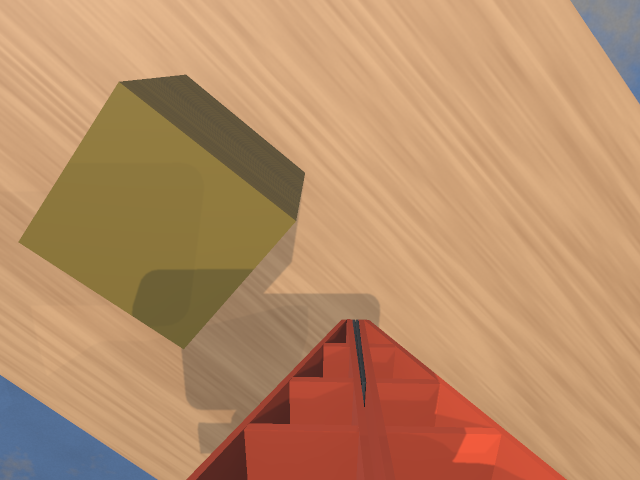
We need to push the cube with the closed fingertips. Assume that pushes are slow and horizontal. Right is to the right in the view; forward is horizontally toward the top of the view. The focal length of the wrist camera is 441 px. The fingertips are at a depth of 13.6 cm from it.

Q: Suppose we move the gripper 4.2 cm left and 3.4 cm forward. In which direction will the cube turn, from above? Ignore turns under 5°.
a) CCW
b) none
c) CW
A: b

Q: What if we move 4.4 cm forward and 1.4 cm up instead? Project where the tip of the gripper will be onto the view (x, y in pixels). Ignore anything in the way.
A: (363, 217)

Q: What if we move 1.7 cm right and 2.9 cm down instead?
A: (396, 292)
